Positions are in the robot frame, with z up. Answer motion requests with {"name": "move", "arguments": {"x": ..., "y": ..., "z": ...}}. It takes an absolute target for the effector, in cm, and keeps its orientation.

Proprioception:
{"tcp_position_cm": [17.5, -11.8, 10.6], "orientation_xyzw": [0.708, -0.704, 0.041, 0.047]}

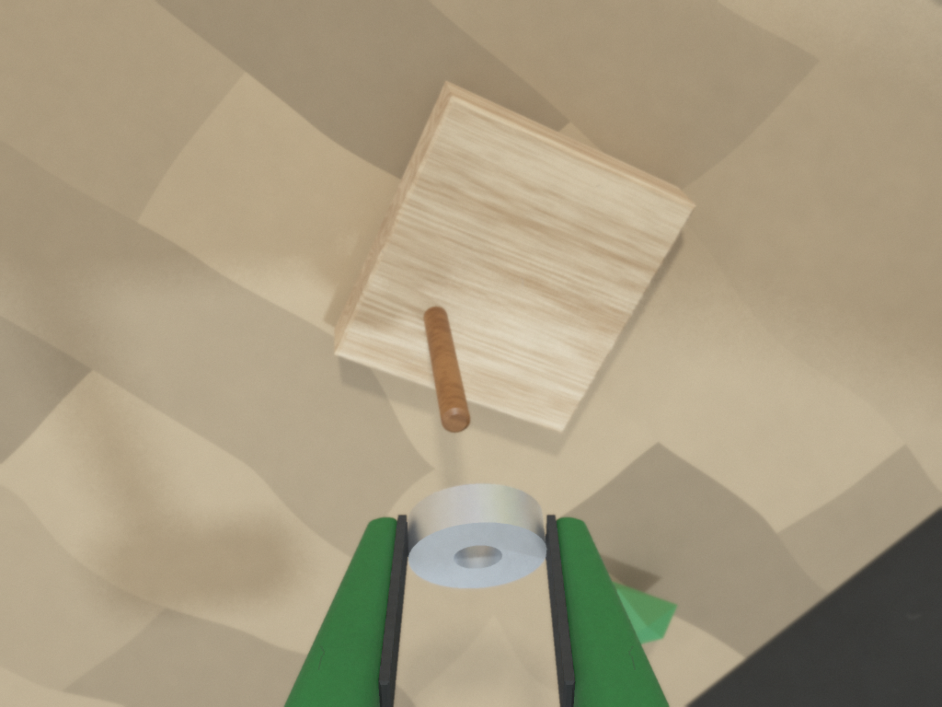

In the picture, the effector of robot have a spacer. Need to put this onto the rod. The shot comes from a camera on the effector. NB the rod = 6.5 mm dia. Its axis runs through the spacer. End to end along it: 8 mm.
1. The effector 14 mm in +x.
{"name": "move", "arguments": {"x": 18.9, "y": -11.8, "z": 10.6}}
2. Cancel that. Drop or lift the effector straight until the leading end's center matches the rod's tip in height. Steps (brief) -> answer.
Now at [17.5, -11.8, 10.6]
Move by [0.0, 0.0, -3.2]
x: 17.5 + 0.0 = 17.5
y: -11.8 + 0.0 = -11.8
z: 10.6 - 3.2 = 7.4
Final answer: {"name": "move", "arguments": {"x": 17.5, "y": -11.8, "z": 7.4}}
